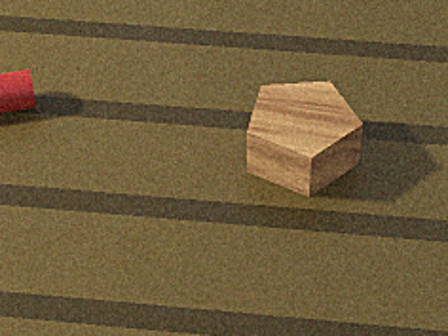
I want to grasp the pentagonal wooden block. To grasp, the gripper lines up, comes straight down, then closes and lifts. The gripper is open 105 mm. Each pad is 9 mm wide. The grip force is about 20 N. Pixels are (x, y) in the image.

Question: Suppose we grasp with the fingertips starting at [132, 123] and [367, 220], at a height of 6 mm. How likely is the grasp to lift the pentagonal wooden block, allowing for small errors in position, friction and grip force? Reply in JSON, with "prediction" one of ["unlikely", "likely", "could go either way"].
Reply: {"prediction": "unlikely"}
